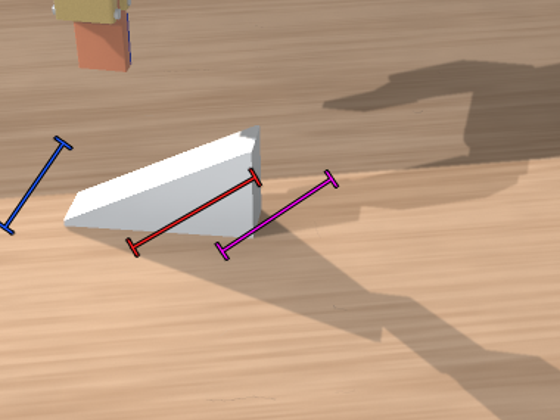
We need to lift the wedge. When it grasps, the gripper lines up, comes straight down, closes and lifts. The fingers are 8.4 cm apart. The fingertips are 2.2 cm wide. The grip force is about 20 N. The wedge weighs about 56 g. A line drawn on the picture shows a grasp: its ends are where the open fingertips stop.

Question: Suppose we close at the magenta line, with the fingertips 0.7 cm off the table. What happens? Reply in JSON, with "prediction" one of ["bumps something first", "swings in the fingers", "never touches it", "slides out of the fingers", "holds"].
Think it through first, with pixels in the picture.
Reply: Open fingertips: [222, 251] and [331, 178]
Way in: clear.
The fingers overlap it by 4.0 cm from their tips.
They meet a corner or a slope.
That's too steep for friction to hold.
Answer: {"prediction": "slides out of the fingers"}
